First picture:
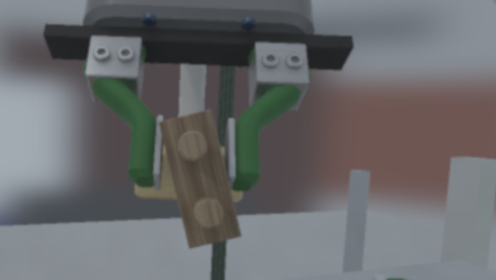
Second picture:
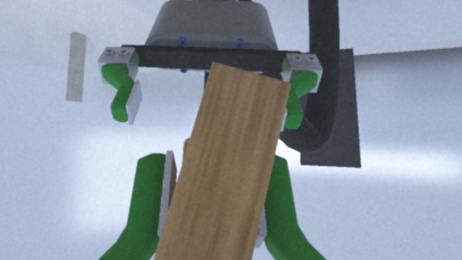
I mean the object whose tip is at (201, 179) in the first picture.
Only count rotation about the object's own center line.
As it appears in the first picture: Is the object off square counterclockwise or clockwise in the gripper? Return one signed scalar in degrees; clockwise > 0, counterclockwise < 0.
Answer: -16
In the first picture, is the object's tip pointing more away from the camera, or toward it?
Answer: Toward
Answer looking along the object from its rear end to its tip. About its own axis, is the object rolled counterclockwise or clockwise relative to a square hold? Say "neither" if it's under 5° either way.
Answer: Clockwise
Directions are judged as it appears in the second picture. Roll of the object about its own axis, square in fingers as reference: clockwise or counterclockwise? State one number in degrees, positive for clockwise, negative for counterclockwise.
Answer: 16
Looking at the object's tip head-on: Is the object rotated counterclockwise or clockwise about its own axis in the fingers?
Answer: Counterclockwise
